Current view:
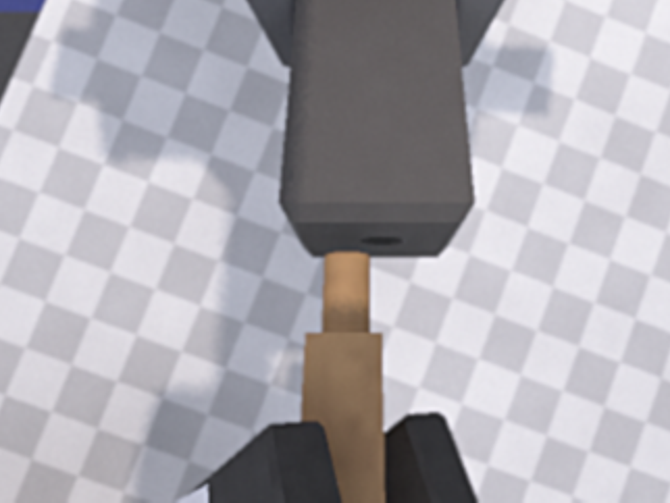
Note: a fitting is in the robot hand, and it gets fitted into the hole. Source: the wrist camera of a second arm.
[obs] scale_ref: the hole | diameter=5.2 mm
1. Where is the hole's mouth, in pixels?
[382, 240]
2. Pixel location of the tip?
[347, 256]
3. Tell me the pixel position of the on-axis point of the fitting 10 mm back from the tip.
[344, 365]
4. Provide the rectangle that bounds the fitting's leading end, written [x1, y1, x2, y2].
[324, 252, 370, 259]
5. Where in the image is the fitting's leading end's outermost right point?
[370, 256]
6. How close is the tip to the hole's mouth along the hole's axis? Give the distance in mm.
2.4 mm
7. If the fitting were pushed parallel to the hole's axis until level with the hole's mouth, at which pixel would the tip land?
[347, 232]
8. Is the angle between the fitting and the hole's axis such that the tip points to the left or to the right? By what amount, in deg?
0°
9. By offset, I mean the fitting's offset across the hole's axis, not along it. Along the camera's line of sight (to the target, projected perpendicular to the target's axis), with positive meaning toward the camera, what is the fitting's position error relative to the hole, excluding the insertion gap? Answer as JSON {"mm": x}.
{"mm": 4.7}
